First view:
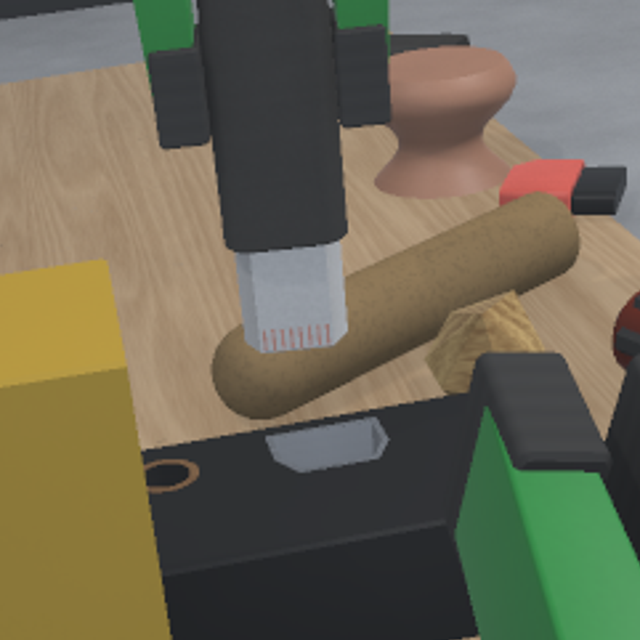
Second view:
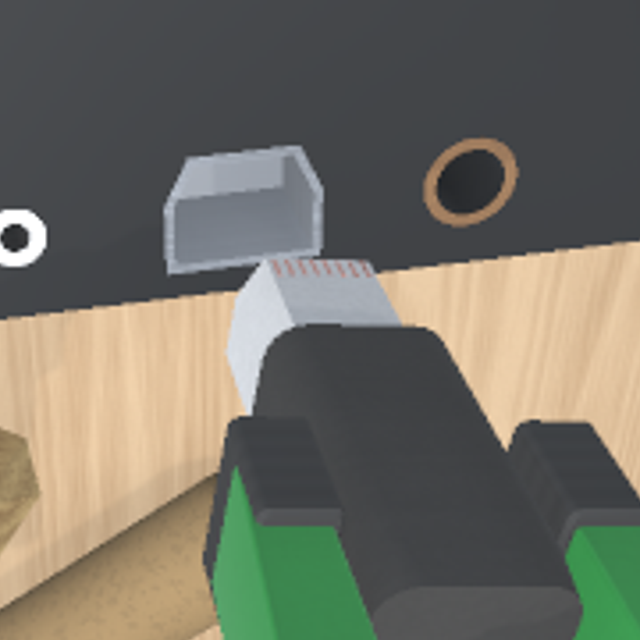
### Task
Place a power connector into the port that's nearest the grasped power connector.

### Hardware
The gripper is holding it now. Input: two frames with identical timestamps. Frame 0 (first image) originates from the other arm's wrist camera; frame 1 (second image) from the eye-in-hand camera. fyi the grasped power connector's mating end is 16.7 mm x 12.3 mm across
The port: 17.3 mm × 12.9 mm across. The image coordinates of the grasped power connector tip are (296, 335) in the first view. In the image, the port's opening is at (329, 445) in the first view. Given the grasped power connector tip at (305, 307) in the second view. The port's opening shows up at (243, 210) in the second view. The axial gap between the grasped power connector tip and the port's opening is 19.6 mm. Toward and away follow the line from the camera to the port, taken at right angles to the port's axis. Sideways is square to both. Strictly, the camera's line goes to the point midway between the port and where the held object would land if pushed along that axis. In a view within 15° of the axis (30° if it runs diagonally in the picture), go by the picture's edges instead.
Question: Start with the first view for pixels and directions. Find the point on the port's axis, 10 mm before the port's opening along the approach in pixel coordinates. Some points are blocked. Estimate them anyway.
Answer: (324, 391)

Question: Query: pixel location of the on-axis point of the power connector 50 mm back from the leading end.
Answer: (264, 22)

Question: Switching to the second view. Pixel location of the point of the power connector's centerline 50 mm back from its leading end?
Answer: (436, 600)

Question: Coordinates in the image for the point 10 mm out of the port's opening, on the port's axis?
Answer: (260, 249)

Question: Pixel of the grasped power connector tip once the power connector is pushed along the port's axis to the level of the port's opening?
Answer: (270, 226)

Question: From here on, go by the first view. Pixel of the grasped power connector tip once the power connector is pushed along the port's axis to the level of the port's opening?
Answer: (307, 442)

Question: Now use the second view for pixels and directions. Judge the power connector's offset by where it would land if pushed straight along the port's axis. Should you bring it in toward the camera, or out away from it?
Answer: In toward the camera

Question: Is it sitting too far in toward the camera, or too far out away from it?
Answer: Too far out away from it

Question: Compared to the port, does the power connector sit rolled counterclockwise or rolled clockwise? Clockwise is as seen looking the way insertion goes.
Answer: Clockwise

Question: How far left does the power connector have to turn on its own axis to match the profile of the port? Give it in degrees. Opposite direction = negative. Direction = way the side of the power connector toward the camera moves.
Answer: 9

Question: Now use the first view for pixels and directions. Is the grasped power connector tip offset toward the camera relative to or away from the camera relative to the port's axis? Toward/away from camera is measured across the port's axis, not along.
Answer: Away

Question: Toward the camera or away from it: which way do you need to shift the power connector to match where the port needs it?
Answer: Toward
